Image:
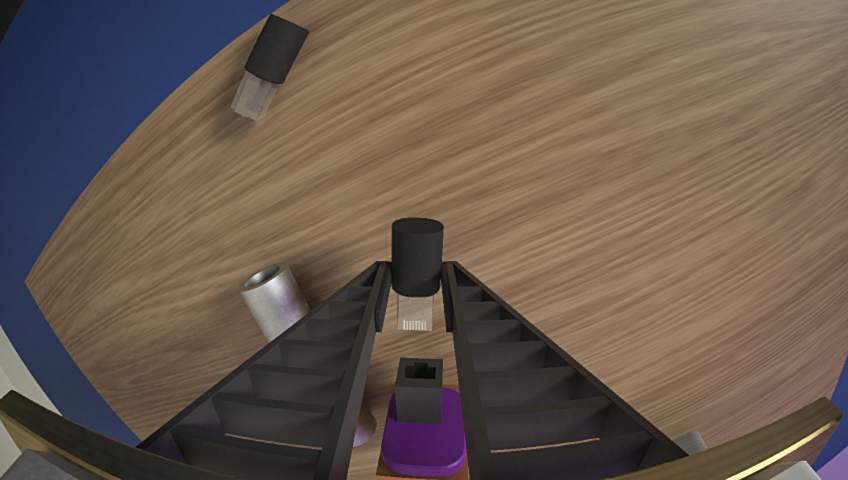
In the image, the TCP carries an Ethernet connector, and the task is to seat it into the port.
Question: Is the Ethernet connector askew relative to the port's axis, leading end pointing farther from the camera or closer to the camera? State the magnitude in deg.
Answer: 0°

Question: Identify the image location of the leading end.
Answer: [414, 324]

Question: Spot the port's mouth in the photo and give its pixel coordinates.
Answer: [419, 372]

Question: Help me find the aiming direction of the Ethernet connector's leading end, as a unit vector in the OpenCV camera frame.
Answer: [-0.04, 0.92, 0.38]

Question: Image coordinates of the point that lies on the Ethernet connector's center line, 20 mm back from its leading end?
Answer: [416, 273]

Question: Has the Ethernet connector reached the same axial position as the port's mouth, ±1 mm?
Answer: no

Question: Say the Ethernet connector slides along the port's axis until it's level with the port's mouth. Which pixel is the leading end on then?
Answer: [416, 377]

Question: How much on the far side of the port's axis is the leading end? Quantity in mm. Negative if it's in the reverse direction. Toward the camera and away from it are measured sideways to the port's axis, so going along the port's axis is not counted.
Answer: -3.1

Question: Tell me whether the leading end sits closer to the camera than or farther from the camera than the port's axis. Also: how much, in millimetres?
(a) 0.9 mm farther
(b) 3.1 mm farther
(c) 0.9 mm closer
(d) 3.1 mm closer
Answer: d

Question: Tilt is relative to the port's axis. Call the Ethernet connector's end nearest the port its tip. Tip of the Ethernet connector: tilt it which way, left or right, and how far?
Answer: 2° to the right

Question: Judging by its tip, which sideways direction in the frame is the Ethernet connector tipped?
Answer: Left
